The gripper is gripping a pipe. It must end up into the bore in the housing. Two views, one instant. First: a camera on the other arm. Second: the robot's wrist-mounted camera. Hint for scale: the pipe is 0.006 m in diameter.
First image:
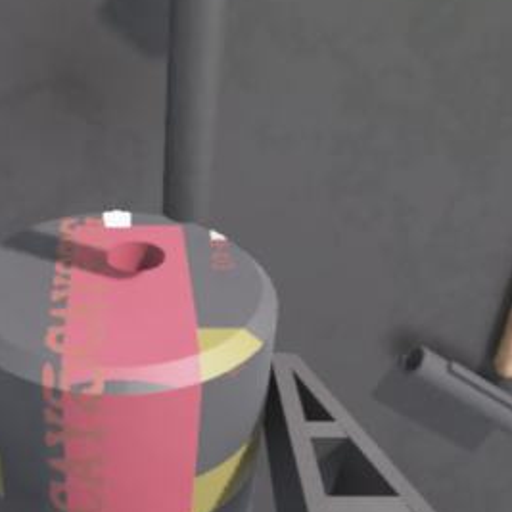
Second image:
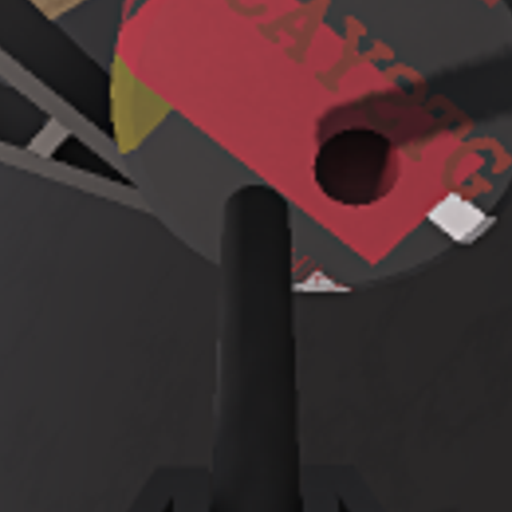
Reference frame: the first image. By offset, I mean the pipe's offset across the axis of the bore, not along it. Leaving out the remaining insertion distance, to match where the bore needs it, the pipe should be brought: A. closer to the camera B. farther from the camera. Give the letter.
B
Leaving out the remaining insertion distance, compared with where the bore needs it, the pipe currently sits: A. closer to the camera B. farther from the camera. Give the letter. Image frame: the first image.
A
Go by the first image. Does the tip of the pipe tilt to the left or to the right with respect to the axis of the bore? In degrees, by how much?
0°
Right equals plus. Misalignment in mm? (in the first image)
6.4 mm
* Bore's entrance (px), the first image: [135, 255]
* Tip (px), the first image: [187, 211]
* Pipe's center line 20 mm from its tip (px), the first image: [196, 43]
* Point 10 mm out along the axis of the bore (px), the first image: [136, 188]
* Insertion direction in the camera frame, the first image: [0.00, 0.85, 0.52]
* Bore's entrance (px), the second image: [357, 167]
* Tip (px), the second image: [256, 215]
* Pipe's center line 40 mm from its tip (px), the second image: [256, 498]
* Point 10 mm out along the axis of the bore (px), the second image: [363, 218]
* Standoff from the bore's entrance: 10.5 mm
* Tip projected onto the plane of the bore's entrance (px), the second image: [256, 161]
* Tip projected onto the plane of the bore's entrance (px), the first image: [183, 285]
